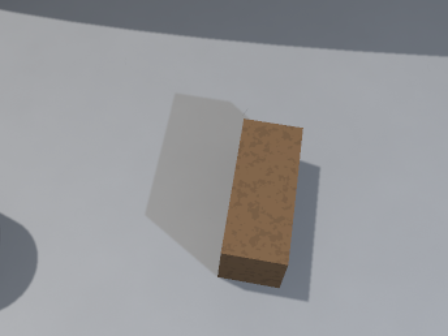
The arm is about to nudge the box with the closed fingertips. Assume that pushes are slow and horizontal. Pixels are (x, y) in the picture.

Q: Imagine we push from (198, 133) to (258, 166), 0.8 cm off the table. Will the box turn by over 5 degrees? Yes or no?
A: Yes
